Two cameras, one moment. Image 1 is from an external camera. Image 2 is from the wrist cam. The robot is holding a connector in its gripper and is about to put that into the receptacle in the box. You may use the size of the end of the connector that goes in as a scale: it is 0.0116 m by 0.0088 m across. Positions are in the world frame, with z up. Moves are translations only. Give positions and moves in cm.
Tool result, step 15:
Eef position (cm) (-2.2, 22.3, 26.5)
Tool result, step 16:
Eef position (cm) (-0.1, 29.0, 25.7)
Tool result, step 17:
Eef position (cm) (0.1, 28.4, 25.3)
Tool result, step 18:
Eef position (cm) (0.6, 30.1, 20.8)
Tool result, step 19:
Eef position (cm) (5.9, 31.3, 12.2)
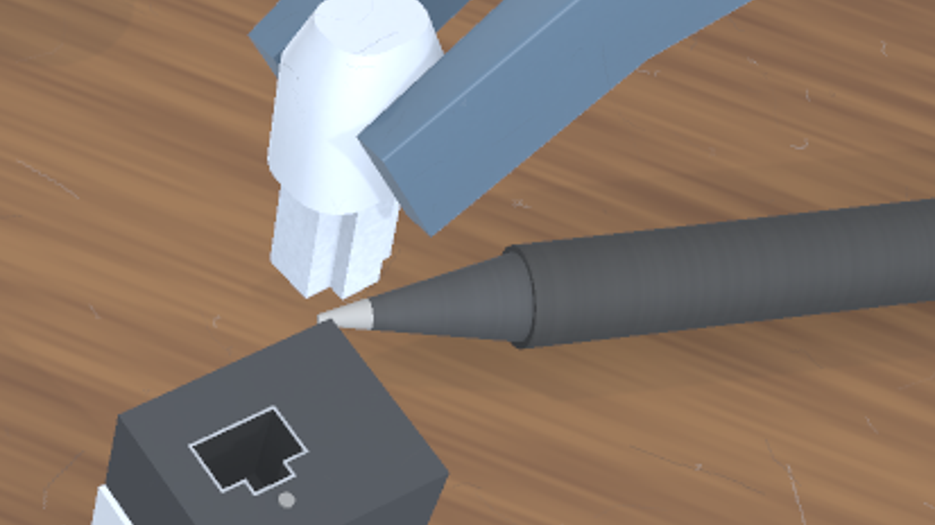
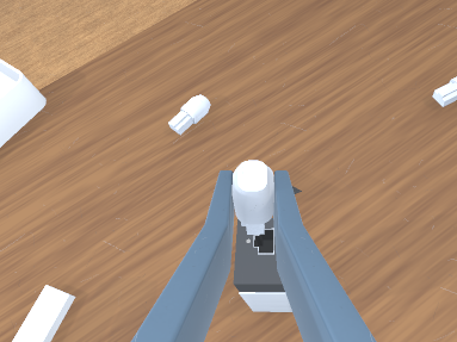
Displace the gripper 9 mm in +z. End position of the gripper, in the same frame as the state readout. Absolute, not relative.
(5.9, 31.3, 13.1)
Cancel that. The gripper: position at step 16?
(-0.1, 29.0, 25.7)
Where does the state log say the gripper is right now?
(5.9, 31.3, 12.2)
